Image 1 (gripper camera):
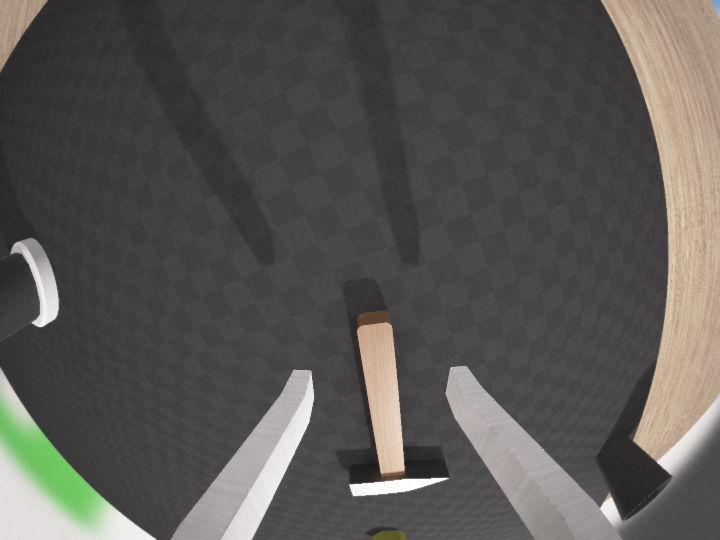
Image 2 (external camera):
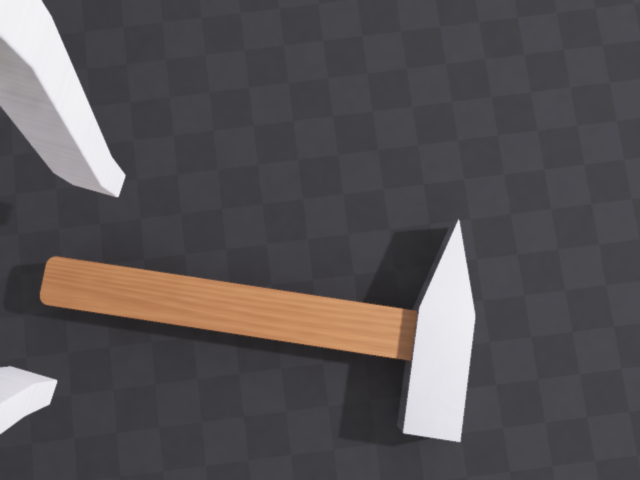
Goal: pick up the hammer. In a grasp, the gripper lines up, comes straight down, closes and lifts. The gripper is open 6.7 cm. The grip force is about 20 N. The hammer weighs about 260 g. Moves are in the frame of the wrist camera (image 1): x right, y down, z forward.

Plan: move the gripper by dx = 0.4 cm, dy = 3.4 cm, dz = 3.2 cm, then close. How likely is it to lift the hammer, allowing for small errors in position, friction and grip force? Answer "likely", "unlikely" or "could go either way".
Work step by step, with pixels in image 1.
Open fingertips: (328, 414) and (434, 411)
Their height above the table: 2.4 cm
Way in: clear.
Between the pads: nothing. They close 0.8 cm short of it.
Answer: unlikely
